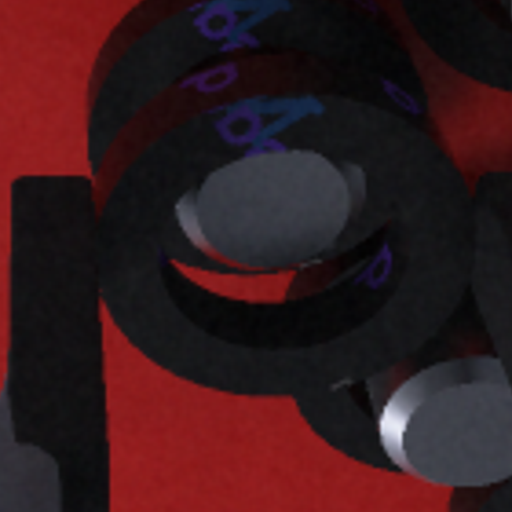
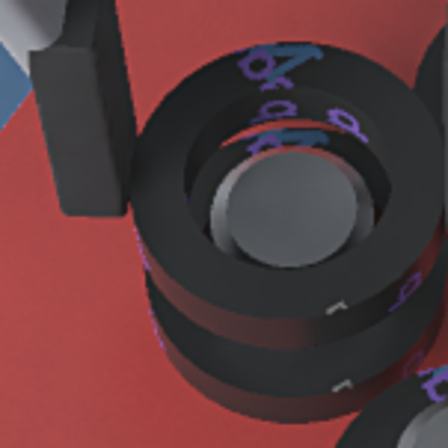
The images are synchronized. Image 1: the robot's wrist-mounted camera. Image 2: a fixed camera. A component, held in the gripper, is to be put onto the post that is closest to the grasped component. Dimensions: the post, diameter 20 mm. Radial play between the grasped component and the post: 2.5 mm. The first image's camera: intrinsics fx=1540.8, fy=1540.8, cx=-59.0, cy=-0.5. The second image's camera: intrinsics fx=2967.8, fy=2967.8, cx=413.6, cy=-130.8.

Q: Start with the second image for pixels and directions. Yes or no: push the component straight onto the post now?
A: Yes. It's lined up and straight, so slide it straight on.
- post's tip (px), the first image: [272, 207]
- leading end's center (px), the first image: [272, 208]
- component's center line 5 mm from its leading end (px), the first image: [279, 237]
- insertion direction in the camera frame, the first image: [0.05, -0.47, 0.88]
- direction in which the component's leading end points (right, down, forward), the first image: [0.05, -0.47, 0.88]
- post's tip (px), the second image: [291, 208]
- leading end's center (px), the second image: [291, 208]
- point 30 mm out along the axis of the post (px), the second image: [278, 79]
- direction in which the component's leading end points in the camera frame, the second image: [0.01, 0.58, 0.81]
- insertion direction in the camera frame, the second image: [0.01, 0.58, 0.81]
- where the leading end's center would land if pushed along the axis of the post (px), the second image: [291, 208]
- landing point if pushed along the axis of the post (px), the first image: [272, 207]
